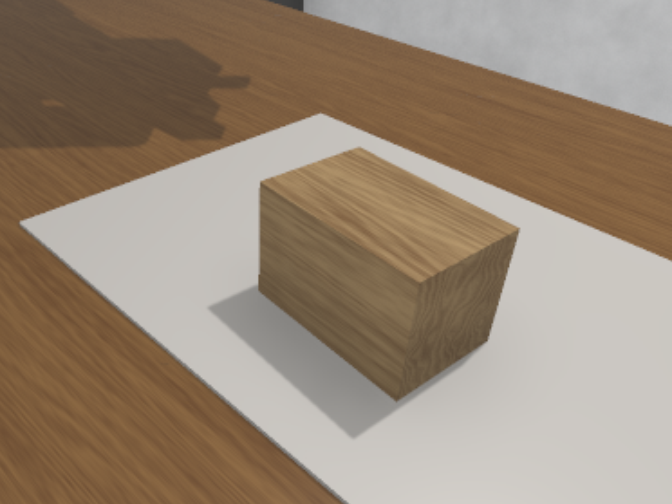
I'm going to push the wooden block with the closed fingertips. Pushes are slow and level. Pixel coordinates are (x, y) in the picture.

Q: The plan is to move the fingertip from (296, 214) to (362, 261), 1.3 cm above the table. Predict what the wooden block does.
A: It slides, and turns clockwise by about 15° (seen from above).
